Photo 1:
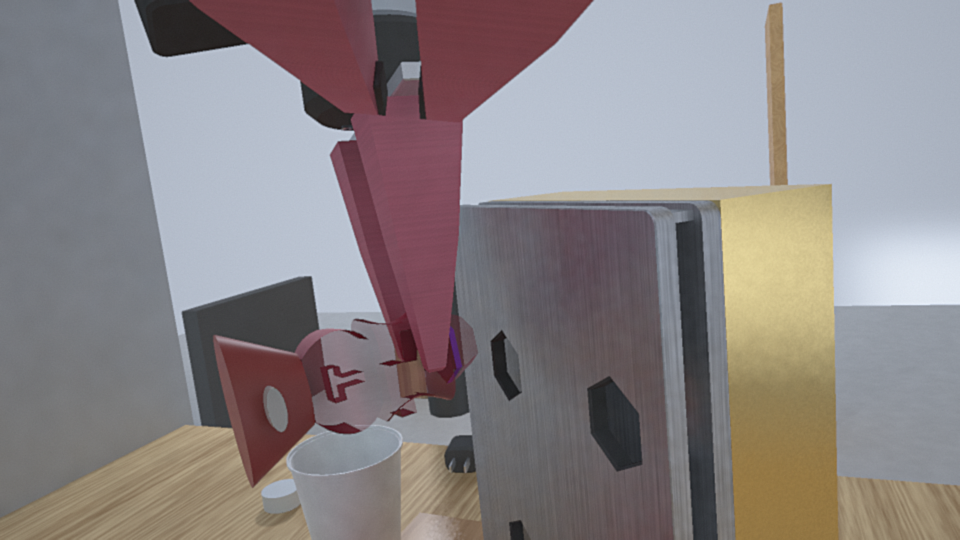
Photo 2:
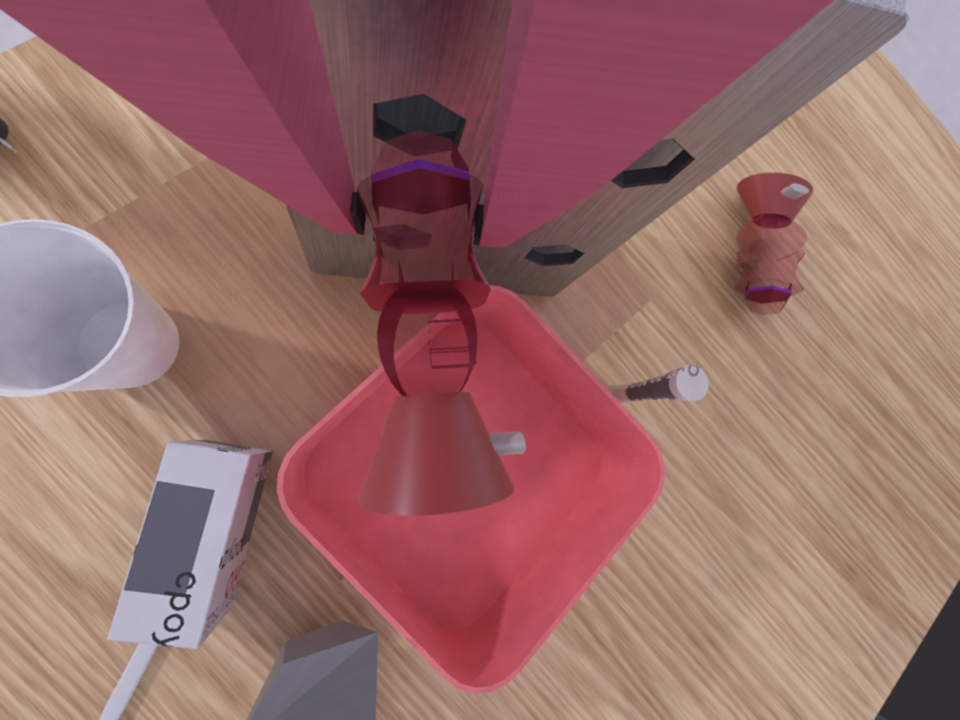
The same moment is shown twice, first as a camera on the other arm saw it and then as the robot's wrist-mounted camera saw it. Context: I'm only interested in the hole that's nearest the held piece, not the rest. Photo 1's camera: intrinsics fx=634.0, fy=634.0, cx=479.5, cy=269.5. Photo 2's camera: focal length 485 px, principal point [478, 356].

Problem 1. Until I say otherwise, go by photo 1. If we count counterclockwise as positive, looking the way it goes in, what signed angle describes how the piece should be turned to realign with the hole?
-8°
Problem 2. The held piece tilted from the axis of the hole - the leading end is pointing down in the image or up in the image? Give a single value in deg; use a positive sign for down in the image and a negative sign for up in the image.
-5
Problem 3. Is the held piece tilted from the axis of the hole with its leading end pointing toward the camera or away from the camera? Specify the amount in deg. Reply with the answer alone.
Away, 5°
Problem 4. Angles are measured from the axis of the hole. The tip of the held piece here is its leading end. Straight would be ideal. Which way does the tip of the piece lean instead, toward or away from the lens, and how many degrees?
Away from the lens, 5°
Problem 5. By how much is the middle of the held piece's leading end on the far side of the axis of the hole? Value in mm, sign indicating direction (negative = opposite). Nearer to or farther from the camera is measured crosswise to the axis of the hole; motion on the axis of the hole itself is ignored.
-5
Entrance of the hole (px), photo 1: [505, 365]
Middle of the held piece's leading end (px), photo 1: [465, 340]
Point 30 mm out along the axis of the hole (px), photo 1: [443, 380]
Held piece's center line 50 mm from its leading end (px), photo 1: [358, 372]
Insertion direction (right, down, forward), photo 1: [0.91, -0.15, 0.38]
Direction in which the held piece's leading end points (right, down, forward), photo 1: [0.86, -0.21, 0.47]
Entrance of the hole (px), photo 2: [418, 128]
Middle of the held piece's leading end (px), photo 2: [419, 150]
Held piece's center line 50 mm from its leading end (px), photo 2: [428, 316]
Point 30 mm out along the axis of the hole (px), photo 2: [413, 212]
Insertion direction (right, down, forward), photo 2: [0.04, -0.99, 0.17]
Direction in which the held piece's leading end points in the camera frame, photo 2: [-0.06, -0.99, 0.09]
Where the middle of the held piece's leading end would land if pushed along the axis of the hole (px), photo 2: [423, 96]
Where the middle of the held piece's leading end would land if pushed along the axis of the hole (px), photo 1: [502, 332]
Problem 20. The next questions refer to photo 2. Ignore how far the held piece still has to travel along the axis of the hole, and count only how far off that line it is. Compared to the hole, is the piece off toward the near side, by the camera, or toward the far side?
Toward the near side, 16 mm.
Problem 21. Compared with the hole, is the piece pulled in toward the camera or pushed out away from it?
Pulled in
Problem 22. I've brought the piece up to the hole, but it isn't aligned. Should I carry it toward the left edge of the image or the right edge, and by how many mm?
The left edge, 1 mm
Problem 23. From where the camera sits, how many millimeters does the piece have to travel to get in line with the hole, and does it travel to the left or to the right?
1 mm, to the left
